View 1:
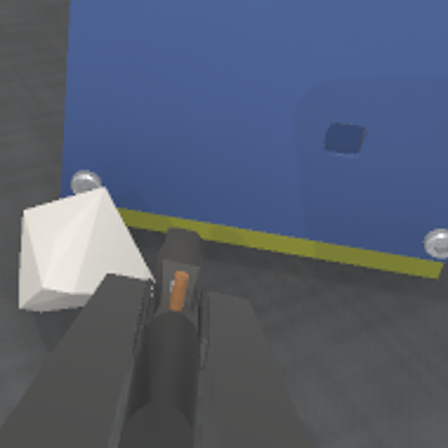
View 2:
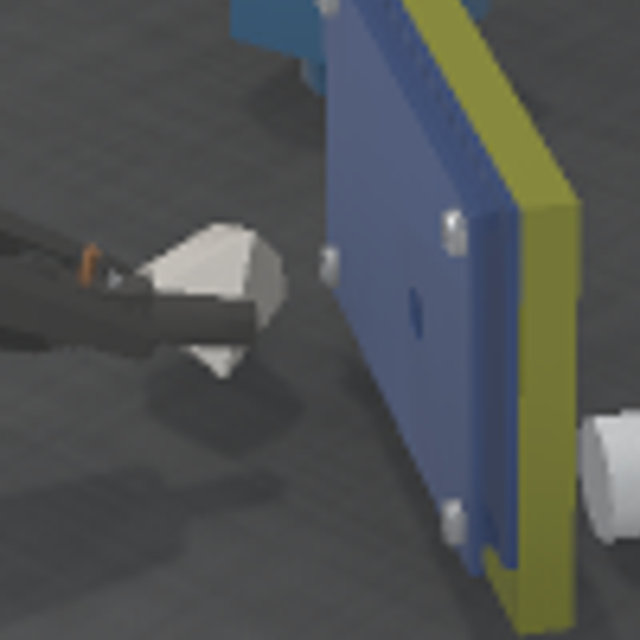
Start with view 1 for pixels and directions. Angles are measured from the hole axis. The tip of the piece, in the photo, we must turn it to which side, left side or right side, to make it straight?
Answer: right
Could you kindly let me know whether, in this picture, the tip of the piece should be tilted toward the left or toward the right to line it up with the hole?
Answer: The tip should be tilted toward the right.
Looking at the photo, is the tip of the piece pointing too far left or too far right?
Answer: It's pointing too far left.
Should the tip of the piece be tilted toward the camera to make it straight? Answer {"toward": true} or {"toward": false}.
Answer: {"toward": true}
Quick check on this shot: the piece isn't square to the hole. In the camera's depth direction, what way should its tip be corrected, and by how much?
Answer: Toward the camera, 13.4°
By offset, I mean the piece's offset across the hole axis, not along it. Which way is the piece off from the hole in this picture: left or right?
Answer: left
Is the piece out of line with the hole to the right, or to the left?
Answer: left
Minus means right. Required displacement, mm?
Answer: -30.1 mm
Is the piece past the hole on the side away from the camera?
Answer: Yes
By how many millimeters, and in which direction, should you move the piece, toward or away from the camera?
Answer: 9.9 mm toward the camera
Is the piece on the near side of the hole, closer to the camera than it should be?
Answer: No
